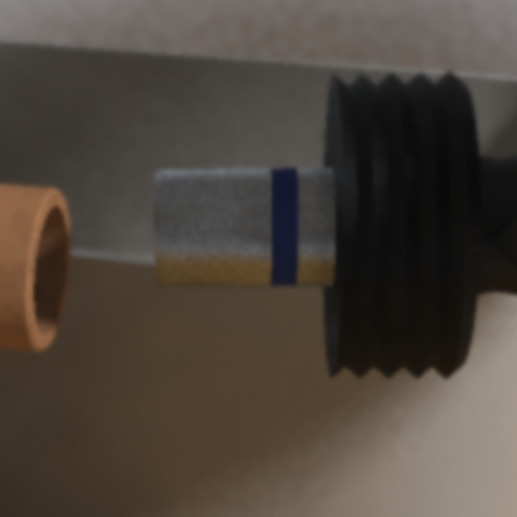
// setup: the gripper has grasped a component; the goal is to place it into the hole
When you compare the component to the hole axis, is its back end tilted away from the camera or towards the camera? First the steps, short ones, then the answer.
If it were straight, the component would be seen about 79° from end-on
It's seen about 89° from end-on
Its back end leans 89 - 79 = 10° away from the camera, so its tip points towards the camera
Answer: Away

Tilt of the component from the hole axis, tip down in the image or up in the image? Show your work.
Tip at [156, 228]
30 mm back along its center line: [427, 226]
If it were straight, that would be at [427, 251]
The difference has a component of 25.9 px up in the image
At about 9.1 px/mm, that's 25.9 / 9.1 = 2.8 mm
Its back end leans asin(2.8 / 30) = 5° that way, so its tip points down in the image
Answer: Down

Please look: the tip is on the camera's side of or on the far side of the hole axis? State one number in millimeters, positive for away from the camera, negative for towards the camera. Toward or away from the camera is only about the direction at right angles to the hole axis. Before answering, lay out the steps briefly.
Tip at [156, 228], hole at [50, 270]
Gap along the axis ≈ 11.9 mm
Pushed straight in, it lands at [55, 220]
Its miss has a component of 0.2 px towards the camera
Scale that way ≈ 2.09 px/mm
Offset = 0.2 / 2.09 = 0.1 mm
Answer: -0.1
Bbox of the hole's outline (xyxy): [33, 206, 67, 334]
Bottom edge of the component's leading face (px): [156, 283]
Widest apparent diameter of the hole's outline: 129 px
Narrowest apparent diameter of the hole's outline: 31 px
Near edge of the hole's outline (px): [34, 269]
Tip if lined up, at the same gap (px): [151, 279]
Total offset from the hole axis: 5.8 mm
